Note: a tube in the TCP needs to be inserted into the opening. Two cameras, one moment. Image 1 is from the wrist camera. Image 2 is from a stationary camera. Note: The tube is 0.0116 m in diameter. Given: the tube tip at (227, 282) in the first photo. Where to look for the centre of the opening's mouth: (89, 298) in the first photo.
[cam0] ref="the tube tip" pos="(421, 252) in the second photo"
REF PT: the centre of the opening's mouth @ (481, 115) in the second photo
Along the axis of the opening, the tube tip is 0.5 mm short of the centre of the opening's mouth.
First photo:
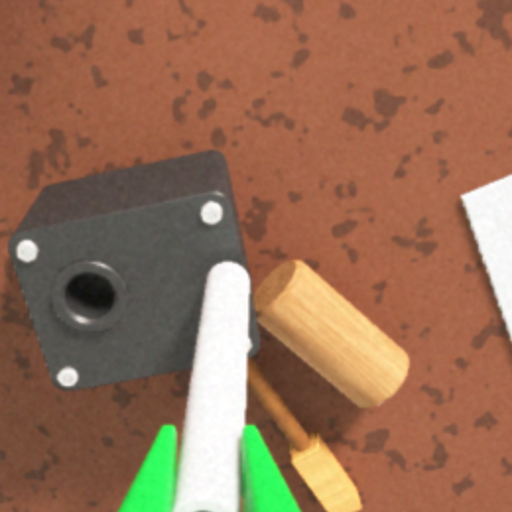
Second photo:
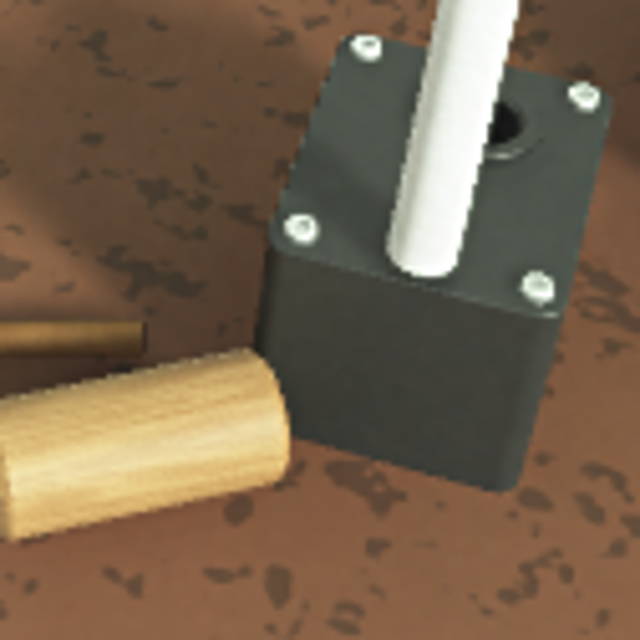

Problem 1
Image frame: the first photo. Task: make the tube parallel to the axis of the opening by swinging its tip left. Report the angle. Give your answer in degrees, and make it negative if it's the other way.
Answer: 3.5

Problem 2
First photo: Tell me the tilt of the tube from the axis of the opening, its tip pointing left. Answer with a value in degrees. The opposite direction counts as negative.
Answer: -3.5

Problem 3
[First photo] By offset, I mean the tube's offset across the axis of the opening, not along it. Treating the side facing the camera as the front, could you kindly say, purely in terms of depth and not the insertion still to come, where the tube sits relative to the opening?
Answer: In front of it

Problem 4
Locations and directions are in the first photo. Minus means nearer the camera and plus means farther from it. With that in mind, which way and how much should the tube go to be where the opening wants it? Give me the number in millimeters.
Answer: +10.8 mm
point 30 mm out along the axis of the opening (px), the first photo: (72, 349)
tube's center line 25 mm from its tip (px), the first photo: (223, 322)
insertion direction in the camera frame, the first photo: [0.03, -0.39, 0.92]
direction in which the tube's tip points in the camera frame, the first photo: [0.09, -0.39, 0.92]
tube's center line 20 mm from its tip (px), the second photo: (442, 161)
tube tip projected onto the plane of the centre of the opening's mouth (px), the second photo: (420, 254)
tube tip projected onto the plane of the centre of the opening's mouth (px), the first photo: (227, 281)

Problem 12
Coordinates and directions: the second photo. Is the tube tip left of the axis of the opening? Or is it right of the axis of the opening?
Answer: left

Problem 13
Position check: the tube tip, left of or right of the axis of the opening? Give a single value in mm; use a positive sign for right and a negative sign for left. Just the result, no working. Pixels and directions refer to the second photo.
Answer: -5.2
